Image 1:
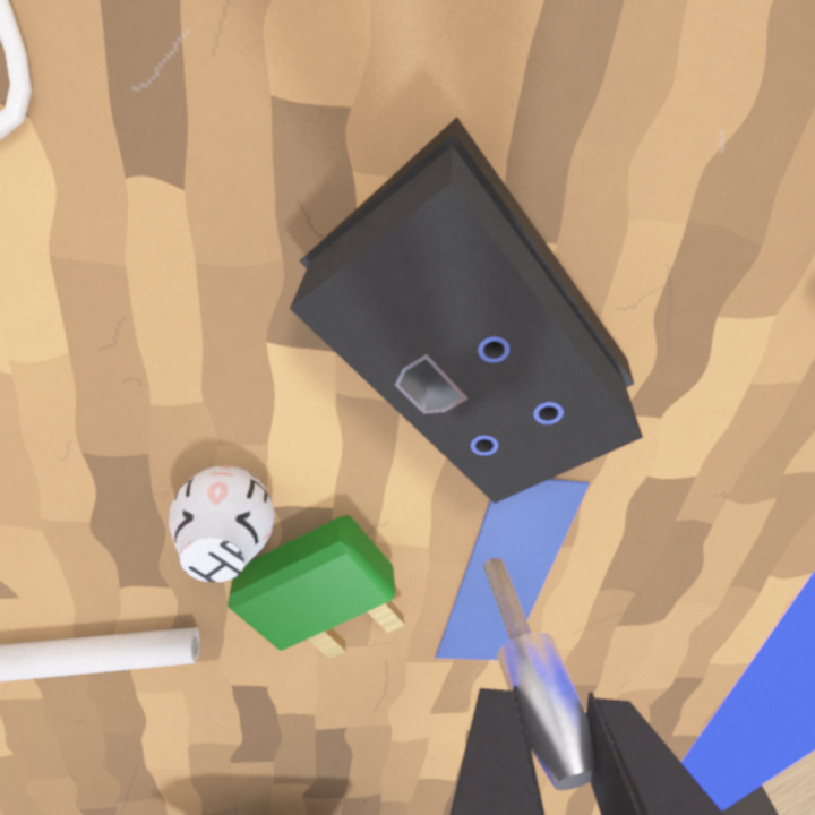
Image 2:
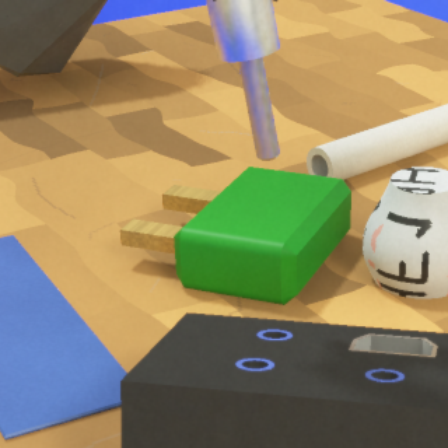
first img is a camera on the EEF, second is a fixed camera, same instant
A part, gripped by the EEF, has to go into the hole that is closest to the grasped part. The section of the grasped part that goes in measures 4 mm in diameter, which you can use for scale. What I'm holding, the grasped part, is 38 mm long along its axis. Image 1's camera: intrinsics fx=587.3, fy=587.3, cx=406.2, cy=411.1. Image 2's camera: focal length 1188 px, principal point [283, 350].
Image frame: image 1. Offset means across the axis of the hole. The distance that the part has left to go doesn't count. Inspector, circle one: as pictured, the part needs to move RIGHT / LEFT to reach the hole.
Left

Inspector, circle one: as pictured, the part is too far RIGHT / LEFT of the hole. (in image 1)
Right

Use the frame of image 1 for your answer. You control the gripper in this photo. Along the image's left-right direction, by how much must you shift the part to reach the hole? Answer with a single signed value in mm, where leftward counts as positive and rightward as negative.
+0.8 mm

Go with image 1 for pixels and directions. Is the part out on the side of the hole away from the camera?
Yes

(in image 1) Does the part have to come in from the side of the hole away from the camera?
Yes

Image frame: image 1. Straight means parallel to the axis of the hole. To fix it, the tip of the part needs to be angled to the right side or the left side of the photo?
It needs to be angled to the right side.
